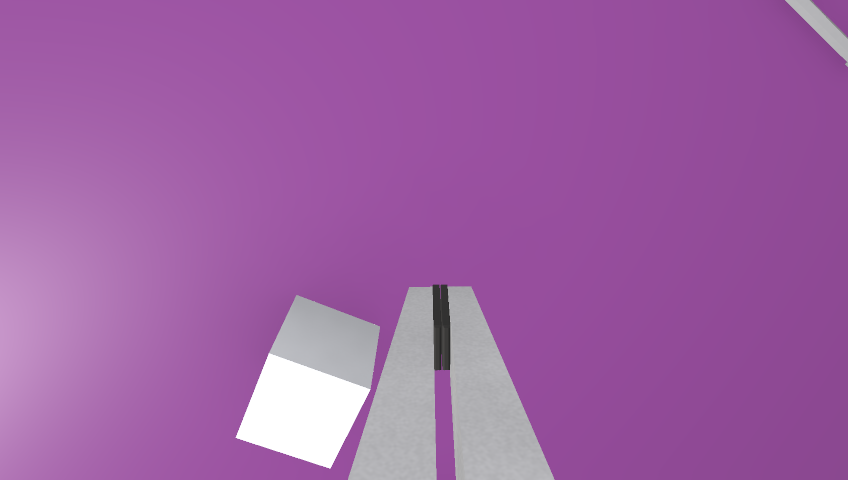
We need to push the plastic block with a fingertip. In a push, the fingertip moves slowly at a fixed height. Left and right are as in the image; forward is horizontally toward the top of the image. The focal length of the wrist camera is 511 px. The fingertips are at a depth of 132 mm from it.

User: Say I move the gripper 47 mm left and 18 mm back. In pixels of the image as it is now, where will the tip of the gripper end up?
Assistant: (267, 360)

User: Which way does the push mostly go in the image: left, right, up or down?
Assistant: left

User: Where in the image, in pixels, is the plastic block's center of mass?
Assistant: (312, 378)

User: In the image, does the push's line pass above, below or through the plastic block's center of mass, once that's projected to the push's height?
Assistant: Above it

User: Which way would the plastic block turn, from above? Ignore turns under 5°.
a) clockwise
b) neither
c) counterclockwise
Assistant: c
